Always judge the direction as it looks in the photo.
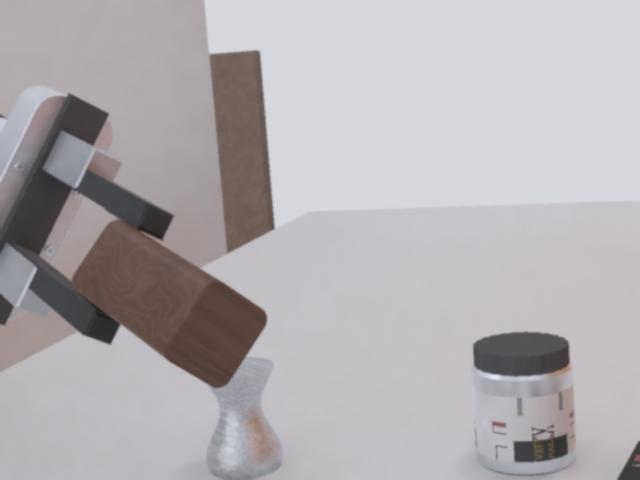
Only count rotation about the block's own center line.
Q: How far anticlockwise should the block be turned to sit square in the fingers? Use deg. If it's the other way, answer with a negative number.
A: 9
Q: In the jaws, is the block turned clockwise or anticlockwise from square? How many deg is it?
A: clockwise, 9°
